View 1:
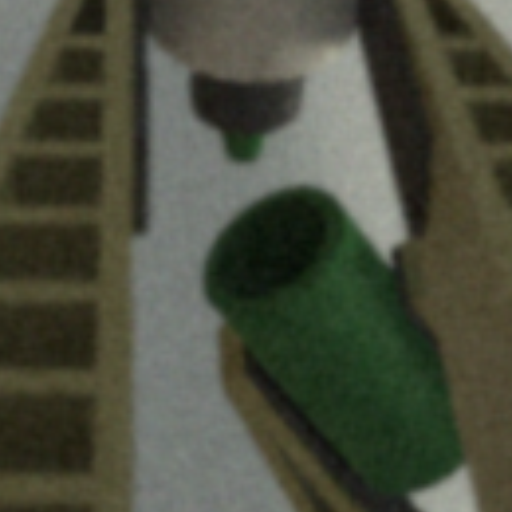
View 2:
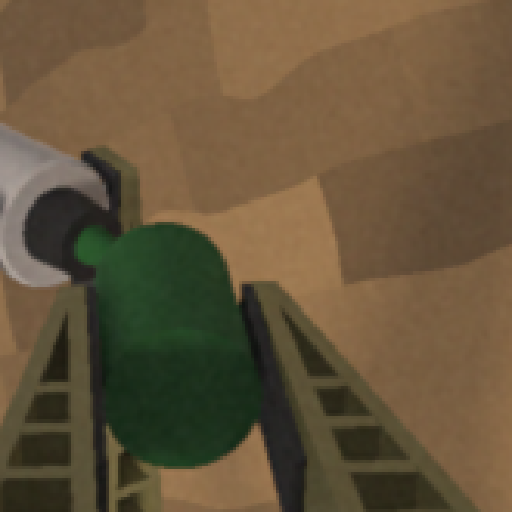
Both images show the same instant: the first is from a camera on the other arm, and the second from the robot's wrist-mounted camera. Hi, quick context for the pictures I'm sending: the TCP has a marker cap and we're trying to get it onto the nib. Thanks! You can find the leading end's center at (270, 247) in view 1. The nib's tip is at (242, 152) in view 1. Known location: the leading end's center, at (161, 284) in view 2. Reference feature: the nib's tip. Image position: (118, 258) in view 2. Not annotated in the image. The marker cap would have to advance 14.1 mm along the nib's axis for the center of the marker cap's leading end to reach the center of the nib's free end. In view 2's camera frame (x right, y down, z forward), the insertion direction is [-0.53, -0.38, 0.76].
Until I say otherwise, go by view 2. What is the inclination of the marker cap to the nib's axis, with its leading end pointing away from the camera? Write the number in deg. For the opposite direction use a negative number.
29
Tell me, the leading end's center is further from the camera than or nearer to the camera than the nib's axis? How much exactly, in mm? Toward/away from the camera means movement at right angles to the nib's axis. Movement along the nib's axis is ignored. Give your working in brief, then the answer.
View 2: leading end at (161, 284), nib at (118, 258)
View 1: leading end at (270, 247), nib at (242, 152)
Let g be the gap along the axis, d the offset away from view 2's camera, and s the offset downward in view 2
s ≈ 0.2 mm
In view 2 it looks 6.3 mm out along the axis: 0.67 g + 0.74 d = 6.3
In view 1 it looks 3.3 mm across the axis (right is positive): -0.75 d + 0.66 s = 3.3
Solving: g = 14.1 mm, d = -4.2 mm
Final answer: nearer, 4.2 mm
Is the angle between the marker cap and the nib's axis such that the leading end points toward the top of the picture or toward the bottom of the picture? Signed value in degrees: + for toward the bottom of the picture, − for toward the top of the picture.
-18
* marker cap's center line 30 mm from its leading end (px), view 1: (411, 418)
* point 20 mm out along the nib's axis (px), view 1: (234, 307)
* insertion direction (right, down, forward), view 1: [0.00, -0.84, -0.55]
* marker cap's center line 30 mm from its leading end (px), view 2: (180, 392)
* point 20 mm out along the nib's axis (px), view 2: (213, 310)
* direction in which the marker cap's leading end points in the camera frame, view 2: [0.03, -0.44, 0.90]
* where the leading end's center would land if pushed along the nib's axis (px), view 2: (96, 248)
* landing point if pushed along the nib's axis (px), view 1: (277, 137)
